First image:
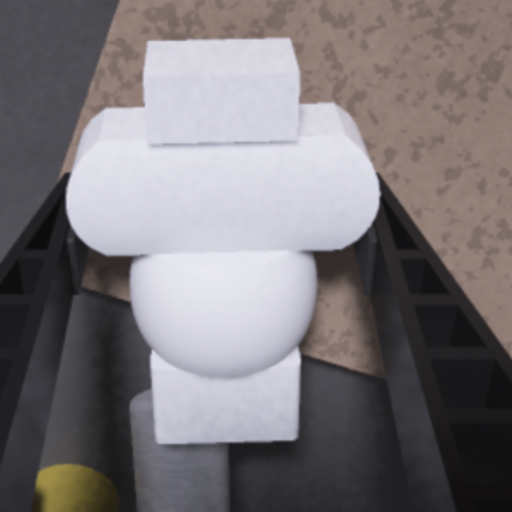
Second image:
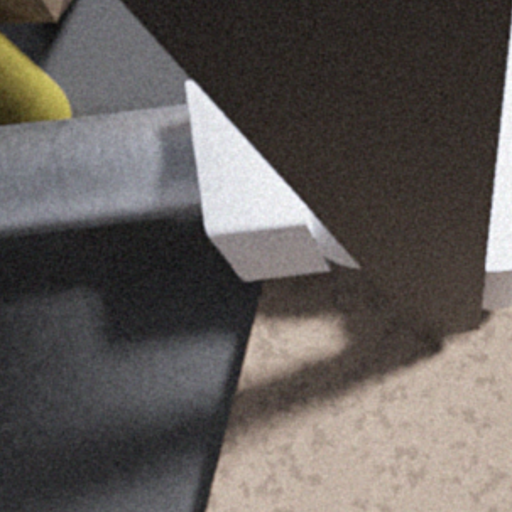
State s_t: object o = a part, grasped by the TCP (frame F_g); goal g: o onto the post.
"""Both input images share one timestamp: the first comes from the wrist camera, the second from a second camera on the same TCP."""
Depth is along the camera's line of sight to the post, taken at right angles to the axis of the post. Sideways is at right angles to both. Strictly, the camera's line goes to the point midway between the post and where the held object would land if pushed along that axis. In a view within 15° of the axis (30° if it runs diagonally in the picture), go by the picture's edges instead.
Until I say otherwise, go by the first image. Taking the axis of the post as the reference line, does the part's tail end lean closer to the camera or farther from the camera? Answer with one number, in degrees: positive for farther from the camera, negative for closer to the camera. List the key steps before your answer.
Leading end at (225, 408)
50 mm back along its center line: (222, 192)
If it were straight, that would be at (222, 192)
The difference has a component of 0.0 px closer to the camera
At about 2.85 px/mm, that's 0.0 / 2.85 = 0.0 mm
Its tail end leans asin(0.0 / 50) = 0° that way
=> 0
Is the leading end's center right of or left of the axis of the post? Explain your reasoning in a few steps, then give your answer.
Leading end at (225, 408), post at (178, 404)
Gap along the axis ≈ 2.9 mm
Pushed straight on, it lands at (225, 419)
Its miss has a component of 46.3 px right
Scale that way ≈ 4.89 px/mm
Offset = 46.3 / 4.89 = 9.5 mm
=> right
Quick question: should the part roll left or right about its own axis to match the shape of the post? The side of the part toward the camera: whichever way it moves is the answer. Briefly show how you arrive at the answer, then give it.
Across its leading end, its midline runs from (156, 410) to (293, 406)
Matched to the post, that would run from (156, 408) to (294, 407)
So it's rolled about 2° right
=> left
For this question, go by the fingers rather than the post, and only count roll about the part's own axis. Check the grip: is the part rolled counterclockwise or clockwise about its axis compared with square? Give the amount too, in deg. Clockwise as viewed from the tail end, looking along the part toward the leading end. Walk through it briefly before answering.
Across its leading end, its midline runs from (156, 410) to (293, 406)
Square in the fingers, that would run from (156, 408) to (294, 407)
So it's rolled about 2° counterclockwise
=> 2° counterclockwise
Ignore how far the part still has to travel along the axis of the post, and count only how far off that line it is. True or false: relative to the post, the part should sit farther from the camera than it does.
True
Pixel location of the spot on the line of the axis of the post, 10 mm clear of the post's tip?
(177, 366)
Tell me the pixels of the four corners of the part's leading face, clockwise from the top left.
(158, 378), (289, 374), (298, 441), (154, 445)
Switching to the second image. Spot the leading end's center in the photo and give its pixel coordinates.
(217, 189)
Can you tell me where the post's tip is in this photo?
(205, 158)
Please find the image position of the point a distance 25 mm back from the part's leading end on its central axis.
(344, 174)
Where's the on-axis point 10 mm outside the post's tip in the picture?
(255, 152)
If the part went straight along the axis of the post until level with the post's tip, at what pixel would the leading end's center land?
(202, 191)
